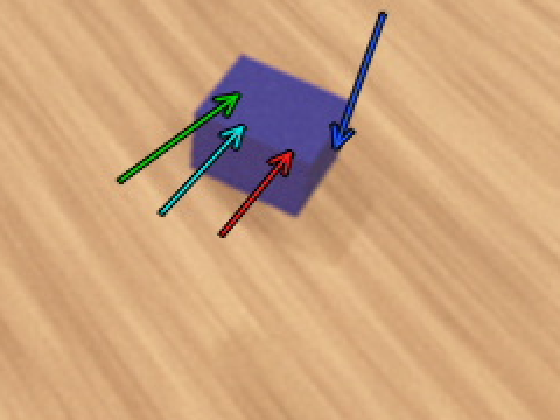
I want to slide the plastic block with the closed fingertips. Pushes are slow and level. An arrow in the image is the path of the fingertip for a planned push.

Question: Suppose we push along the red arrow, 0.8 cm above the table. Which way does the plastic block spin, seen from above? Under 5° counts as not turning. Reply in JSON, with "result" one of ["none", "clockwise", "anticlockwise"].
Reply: {"result": "anticlockwise"}
